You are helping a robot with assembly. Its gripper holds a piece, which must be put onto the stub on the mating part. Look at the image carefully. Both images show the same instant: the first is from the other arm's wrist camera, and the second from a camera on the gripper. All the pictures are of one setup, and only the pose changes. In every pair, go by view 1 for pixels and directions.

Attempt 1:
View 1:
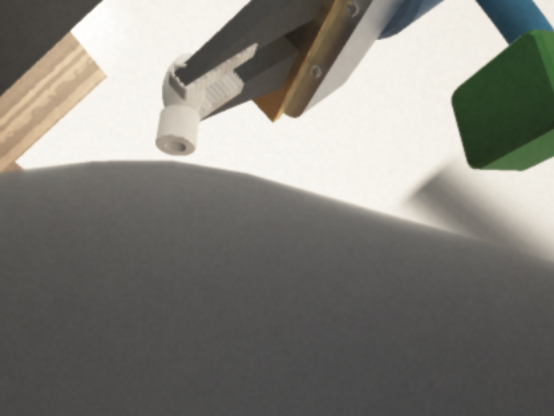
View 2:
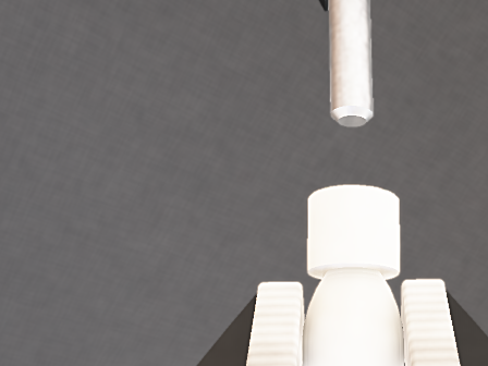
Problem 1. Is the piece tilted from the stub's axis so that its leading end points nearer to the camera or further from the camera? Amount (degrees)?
1 degree nearer
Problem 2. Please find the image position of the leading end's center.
[175, 146]
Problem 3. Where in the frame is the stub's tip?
[175, 180]
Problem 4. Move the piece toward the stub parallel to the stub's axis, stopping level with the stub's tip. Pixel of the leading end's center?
[170, 179]
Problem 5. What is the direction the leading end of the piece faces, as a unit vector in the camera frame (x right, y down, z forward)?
[-0.13, 0.94, -0.32]

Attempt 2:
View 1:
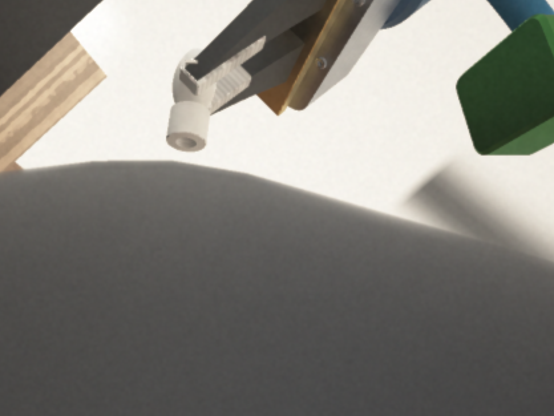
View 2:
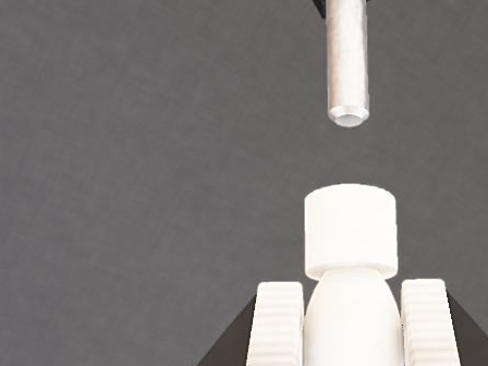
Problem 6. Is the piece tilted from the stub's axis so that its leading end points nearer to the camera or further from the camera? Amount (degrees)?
0 degrees
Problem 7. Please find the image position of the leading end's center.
[186, 142]
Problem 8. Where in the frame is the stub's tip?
[175, 180]
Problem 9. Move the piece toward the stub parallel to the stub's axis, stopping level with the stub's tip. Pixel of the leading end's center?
[180, 181]
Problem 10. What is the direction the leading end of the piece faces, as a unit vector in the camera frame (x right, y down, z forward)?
[-0.13, 0.95, -0.30]

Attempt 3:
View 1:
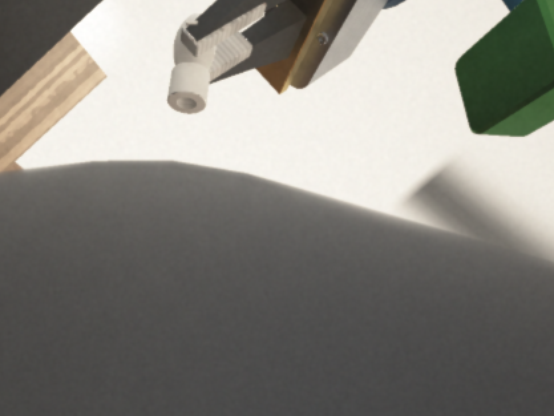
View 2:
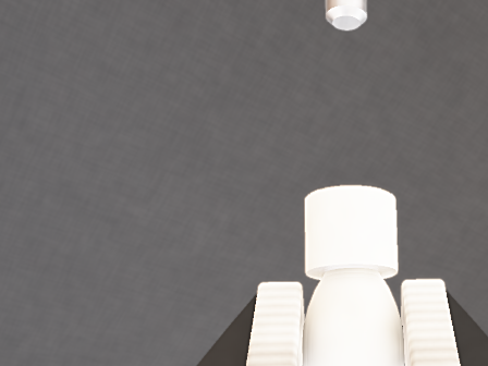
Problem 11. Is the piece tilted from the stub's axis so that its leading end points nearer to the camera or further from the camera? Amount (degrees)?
0 degrees
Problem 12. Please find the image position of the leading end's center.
[186, 103]
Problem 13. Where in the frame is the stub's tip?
[175, 180]
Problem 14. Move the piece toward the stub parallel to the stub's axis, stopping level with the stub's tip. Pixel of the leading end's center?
[175, 180]
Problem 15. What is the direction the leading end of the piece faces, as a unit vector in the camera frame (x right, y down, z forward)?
[-0.13, 0.95, -0.30]

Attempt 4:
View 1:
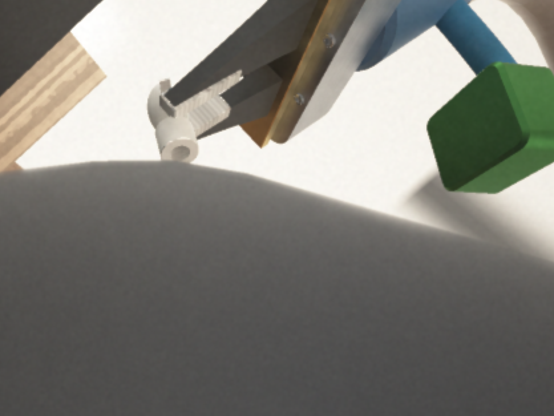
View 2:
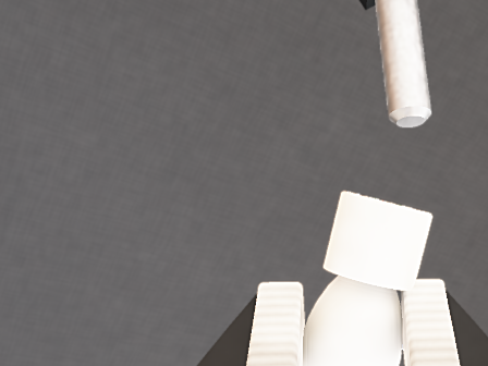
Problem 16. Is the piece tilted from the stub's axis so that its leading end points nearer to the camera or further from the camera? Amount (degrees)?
20 degrees nearer
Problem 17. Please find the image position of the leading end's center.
[180, 153]
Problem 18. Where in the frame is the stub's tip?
[175, 180]
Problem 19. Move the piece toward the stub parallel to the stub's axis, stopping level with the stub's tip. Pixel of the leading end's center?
[175, 186]
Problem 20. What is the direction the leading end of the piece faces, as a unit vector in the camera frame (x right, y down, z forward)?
[0.19, 0.79, -0.58]
